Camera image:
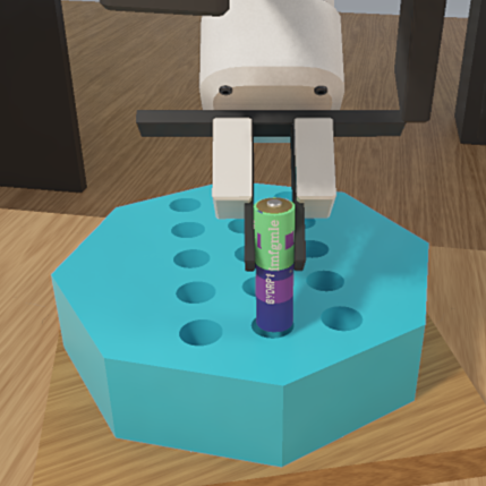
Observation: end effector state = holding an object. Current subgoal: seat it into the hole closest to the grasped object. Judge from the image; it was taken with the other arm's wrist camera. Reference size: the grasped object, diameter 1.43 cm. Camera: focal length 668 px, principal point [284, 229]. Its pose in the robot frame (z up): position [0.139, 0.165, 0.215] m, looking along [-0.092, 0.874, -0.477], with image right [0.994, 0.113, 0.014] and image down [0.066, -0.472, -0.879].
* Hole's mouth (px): [272, 325]
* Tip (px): [274, 321]
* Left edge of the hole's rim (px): [251, 325]
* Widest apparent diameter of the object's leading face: 37 px
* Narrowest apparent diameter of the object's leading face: 22 px
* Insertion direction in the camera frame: [-0.01, 0.88, 0.48]
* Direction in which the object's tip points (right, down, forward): [0.00, 0.88, 0.47]
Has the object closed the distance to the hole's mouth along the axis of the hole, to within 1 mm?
No
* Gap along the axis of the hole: 3.9 mm
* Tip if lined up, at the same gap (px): [272, 317]
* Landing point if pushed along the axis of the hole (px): [274, 330]
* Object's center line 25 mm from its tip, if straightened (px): [275, 266]
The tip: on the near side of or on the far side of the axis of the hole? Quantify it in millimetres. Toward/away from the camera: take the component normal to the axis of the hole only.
3.1 mm to the near side
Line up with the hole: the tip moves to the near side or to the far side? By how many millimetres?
3.1 mm to the far side
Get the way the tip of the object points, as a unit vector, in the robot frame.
[0.01, -0.01, -1.00]
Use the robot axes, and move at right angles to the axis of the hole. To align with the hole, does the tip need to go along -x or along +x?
-x
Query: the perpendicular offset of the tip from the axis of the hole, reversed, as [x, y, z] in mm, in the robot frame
[-1.2, 3.0, 0.0]
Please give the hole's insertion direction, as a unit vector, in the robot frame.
[0.00, 0.00, -1.00]
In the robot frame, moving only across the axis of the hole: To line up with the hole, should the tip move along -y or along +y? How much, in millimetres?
3.0 mm +y
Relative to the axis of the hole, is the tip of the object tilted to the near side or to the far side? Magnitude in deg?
0°
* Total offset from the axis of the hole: 3.2 mm
